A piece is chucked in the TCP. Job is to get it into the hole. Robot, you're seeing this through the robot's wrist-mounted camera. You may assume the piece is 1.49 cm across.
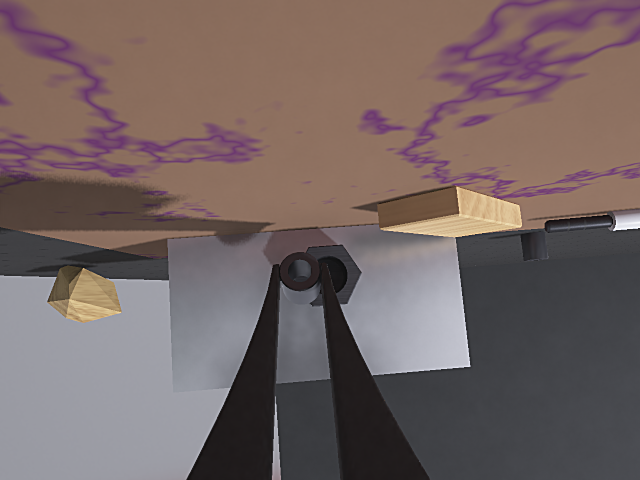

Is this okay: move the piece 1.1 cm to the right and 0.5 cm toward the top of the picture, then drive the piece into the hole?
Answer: No. Swing the piece's back end 2.5 degrees to the right and 16.5 degrees toward the bottom of the picture, pivoting on its leading end. Then make that move, and guide it straight in.

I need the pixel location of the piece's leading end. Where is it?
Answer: (301, 286)

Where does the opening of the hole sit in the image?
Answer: (327, 275)

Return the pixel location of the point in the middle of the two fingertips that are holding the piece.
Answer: (300, 271)

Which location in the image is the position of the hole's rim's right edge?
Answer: (347, 275)

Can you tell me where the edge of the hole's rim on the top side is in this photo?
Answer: (327, 255)

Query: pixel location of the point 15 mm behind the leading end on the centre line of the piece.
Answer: (300, 273)

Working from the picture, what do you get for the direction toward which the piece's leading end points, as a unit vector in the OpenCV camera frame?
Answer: [0.00, 0.40, 0.92]

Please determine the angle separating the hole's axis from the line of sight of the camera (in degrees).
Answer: 4.3 degrees

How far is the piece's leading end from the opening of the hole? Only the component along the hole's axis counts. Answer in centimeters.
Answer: Can't tell exactly from nearly end-on: roughly 0 to 1.5 cm. A look from the side would settle it.

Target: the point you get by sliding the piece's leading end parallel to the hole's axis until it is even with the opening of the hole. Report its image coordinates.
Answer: (301, 286)

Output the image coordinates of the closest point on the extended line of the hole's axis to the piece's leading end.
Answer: (329, 274)
